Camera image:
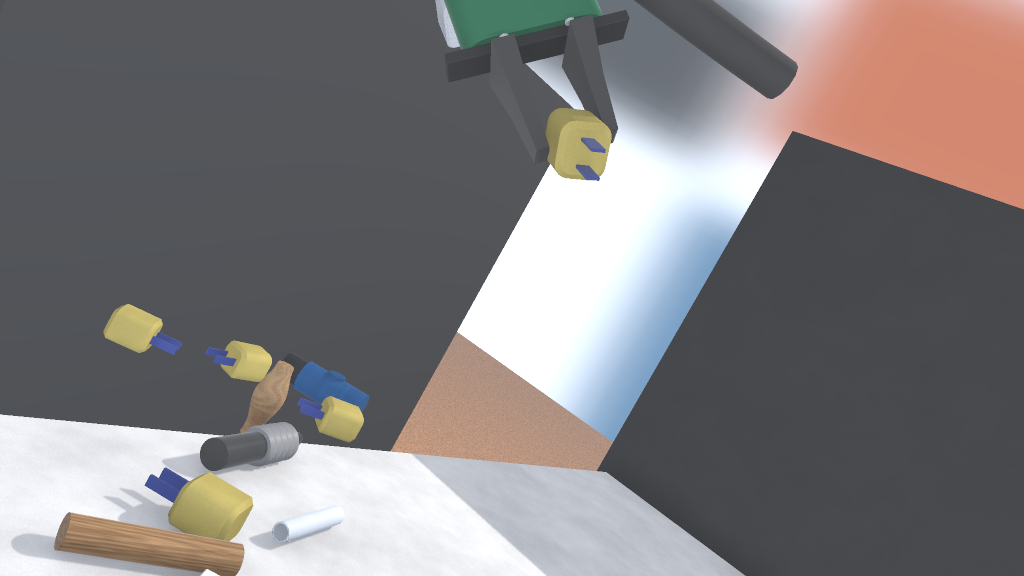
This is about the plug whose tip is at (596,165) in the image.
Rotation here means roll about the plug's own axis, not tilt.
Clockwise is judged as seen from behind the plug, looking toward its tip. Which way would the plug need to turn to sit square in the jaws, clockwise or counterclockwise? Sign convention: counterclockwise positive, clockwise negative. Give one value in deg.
-19.4
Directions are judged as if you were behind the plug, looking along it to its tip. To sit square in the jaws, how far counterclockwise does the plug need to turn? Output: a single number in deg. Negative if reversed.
-19.4
